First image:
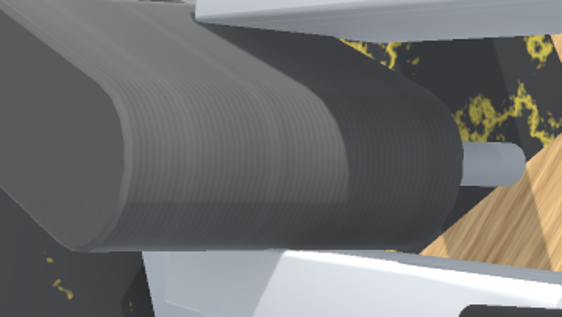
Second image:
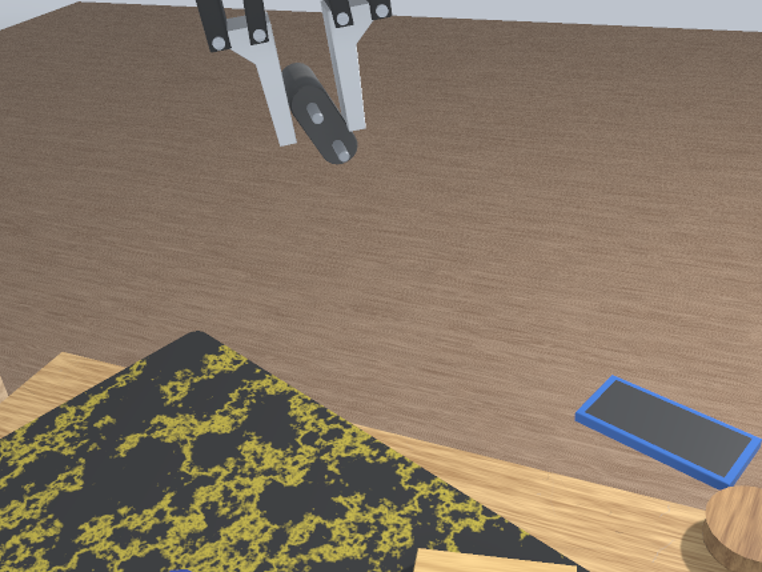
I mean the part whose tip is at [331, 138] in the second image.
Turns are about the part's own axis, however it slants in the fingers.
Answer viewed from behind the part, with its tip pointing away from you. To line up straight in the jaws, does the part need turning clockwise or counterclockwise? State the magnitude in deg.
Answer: counterclockwise, 22.4 degrees
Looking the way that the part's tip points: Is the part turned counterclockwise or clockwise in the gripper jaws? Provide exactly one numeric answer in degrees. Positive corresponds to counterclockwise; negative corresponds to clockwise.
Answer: -22.4
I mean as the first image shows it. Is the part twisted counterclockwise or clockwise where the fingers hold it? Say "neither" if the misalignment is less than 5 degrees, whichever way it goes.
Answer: clockwise
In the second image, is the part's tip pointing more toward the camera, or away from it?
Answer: toward
